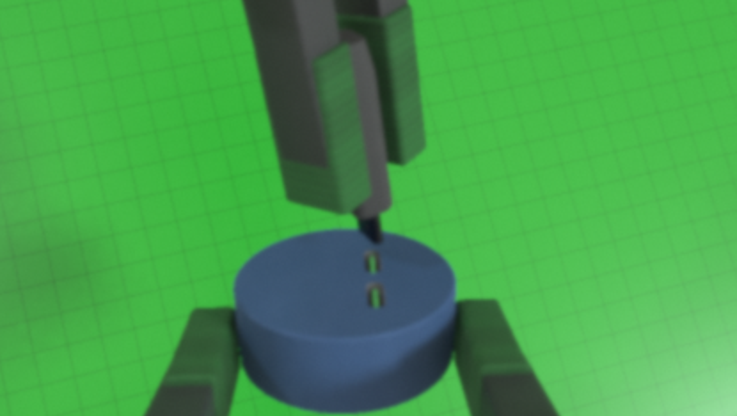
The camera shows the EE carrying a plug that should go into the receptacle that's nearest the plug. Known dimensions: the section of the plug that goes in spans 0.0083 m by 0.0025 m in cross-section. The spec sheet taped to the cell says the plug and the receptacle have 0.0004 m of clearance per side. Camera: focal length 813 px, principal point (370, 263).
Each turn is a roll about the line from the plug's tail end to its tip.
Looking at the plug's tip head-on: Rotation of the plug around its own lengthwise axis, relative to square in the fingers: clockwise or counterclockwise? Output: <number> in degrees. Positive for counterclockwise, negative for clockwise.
+28
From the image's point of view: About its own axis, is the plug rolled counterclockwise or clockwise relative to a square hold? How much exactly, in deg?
28 degrees clockwise
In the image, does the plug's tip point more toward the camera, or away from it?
Away
